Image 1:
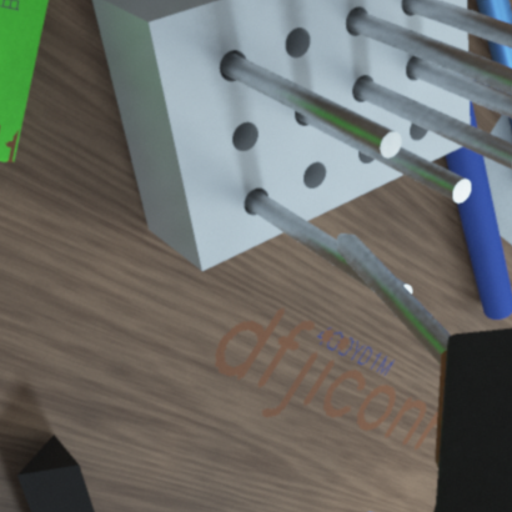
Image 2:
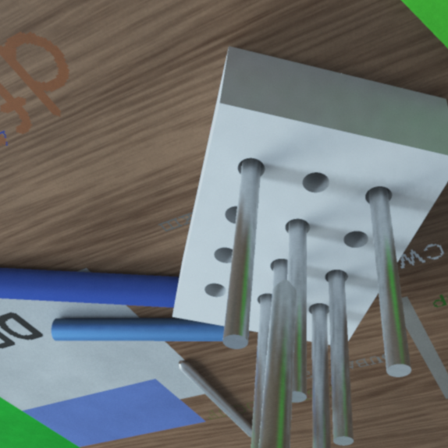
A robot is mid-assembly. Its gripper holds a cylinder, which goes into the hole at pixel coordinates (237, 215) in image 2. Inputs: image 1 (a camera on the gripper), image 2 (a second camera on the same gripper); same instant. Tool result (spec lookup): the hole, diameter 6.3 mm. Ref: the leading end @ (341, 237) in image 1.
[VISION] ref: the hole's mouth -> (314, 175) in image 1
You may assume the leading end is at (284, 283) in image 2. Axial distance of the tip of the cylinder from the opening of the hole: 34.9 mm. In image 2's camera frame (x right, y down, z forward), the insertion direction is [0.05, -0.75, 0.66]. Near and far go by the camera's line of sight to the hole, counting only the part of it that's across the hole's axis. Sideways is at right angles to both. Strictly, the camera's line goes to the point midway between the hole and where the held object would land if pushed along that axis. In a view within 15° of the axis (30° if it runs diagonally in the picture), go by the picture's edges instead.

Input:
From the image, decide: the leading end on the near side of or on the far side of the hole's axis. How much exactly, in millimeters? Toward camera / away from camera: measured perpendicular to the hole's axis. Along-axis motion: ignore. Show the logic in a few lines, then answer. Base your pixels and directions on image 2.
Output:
Image 2: leading end at (284, 283), hole at (237, 215)
Image 1: leading end at (341, 237), hole at (314, 175)
Let g be the gap along the axis, d the offset away from image 2's camera, and s the offset to the right in image 2
s ≈ 11.3 mm
In image 2 it looks 12.0 mm out along the axis: 0.7 g + 0.71 d - 0.04 s = 12.0
In image 1 it looks 7.6 mm across the axis (down is positive): -0.83 d - 0.56 s = 7.6
Solving: g = 34.8 mm, d = -16.8 mm
Answer: 16.8 mm to the near side

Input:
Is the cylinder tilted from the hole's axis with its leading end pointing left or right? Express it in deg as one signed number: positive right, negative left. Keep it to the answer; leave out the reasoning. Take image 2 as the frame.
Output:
2

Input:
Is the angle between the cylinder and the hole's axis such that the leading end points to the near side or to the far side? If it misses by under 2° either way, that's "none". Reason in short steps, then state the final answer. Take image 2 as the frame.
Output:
Leading end at (284, 283)
30 mm back along its center line: (276, 407)
If it were straight, that would be at (280, 427)
The difference has a component of 16.9 px to the near side
At about 3.03 px/mm, that's 16.9 / 3.03 = 5.6 mm
Its rear end leans asin(5.6 / 30) = 11° that way, so its leading end points to the far side
Answer: Far side
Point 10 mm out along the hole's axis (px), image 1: (342, 191)
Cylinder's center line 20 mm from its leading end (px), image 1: (395, 296)
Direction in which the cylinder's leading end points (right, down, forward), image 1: [-0.52, -0.51, 0.68]
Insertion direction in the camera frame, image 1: [-0.66, -0.39, 0.64]
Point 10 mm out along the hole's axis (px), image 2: (234, 244)
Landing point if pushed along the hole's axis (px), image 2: (288, 166)
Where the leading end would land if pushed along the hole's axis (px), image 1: (239, 173)
